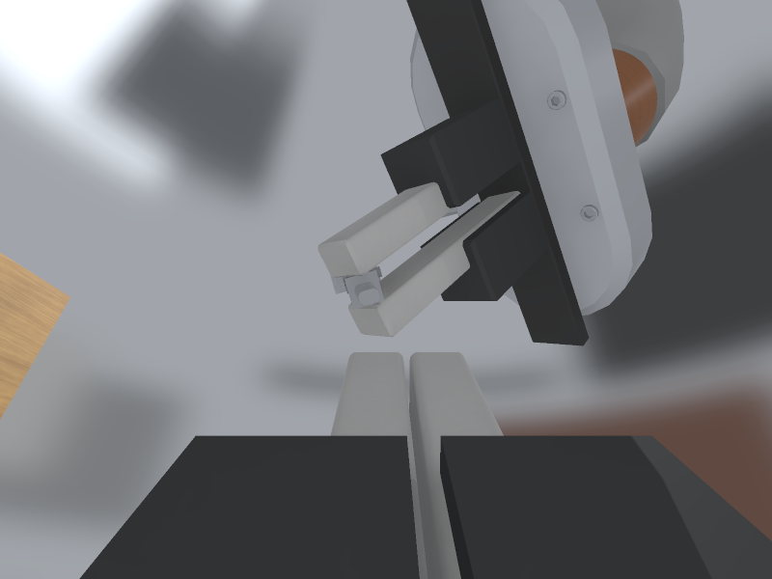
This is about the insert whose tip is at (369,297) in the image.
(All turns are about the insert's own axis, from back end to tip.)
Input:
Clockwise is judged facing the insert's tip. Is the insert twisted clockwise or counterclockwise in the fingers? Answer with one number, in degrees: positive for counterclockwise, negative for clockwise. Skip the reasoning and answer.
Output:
-10
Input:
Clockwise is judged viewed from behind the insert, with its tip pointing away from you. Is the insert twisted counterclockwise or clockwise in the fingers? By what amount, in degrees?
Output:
10° counterclockwise
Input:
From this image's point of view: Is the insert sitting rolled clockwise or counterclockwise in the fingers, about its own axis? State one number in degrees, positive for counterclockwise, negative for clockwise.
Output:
-10
